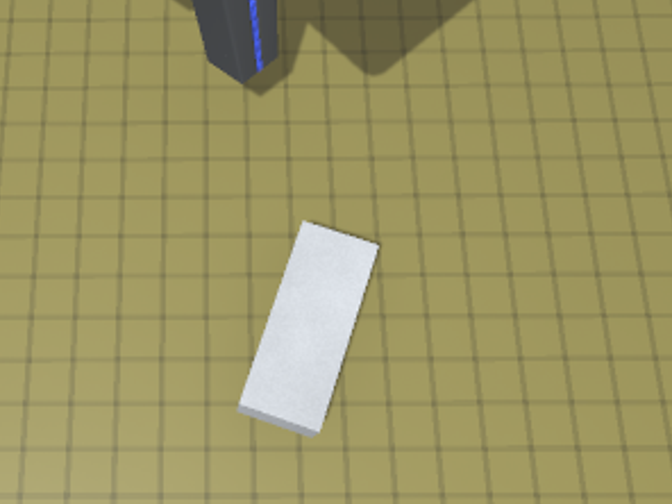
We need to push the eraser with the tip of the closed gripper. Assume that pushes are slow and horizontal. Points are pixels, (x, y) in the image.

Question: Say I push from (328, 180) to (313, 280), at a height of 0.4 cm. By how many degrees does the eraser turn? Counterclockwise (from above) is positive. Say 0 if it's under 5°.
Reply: 0
